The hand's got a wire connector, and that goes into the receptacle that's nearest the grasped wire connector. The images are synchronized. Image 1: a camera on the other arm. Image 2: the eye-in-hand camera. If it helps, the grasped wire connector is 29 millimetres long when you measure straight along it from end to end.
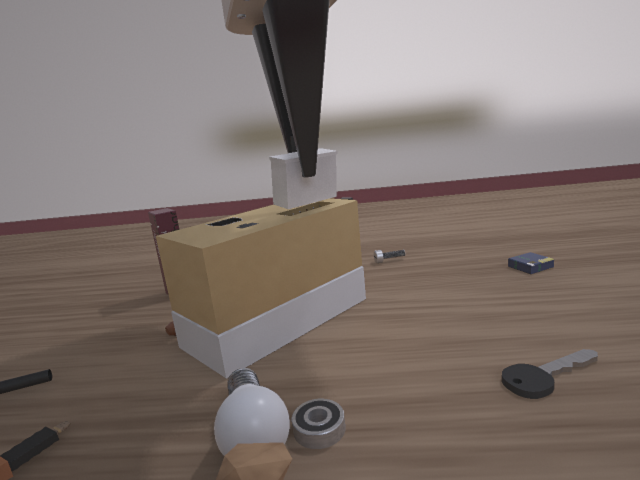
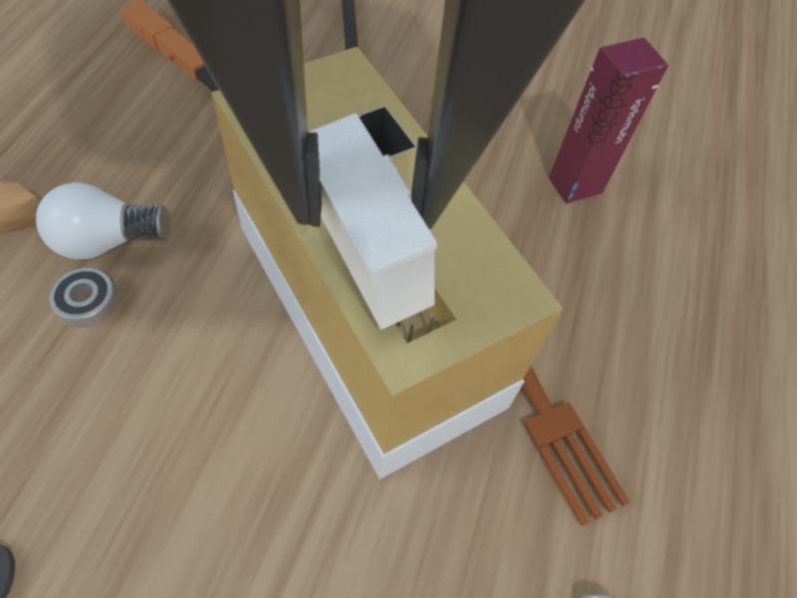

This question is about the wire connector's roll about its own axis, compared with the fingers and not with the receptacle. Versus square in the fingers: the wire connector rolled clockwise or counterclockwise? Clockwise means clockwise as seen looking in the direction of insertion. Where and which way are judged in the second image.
counterclockwise
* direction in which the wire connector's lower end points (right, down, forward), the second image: [0.05, 0.46, 0.88]
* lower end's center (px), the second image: (374, 257)
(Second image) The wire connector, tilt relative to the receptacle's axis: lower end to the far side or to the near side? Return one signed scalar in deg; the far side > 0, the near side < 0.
4
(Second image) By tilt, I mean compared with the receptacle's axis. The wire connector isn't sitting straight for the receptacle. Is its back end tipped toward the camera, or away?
Toward
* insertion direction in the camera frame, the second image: [-0.06, 0.51, 0.86]
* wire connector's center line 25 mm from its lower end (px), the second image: (364, 198)
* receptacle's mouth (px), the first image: (306, 208)
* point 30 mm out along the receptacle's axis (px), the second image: (401, 200)
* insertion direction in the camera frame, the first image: [0.10, 0.96, 0.27]
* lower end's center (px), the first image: (305, 200)
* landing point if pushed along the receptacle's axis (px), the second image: (373, 269)
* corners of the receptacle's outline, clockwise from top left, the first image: (275, 214), (319, 201), (335, 202), (290, 216)
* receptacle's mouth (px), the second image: (393, 273)
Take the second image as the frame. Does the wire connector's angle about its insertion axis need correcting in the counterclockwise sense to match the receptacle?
Yes.
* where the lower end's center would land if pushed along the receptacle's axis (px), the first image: (306, 209)
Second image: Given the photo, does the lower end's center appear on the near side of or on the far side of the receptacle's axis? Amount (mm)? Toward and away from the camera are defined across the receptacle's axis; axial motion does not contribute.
far side, 0.7 mm
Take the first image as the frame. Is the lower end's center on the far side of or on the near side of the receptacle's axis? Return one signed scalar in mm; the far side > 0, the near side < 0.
-5.5
